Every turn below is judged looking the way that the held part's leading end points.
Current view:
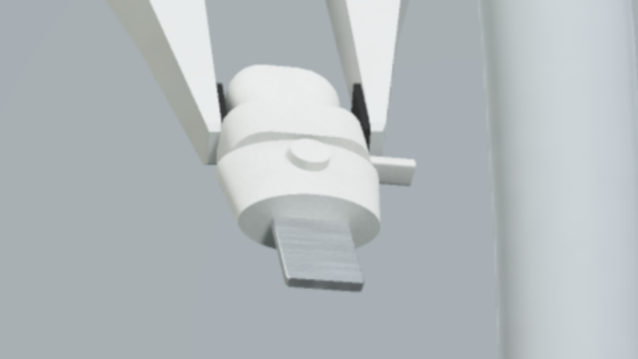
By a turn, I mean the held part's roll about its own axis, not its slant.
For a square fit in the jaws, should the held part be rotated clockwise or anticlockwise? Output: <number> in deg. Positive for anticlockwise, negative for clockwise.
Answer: -7
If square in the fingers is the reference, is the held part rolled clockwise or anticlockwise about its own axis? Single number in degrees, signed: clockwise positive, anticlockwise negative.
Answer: -7
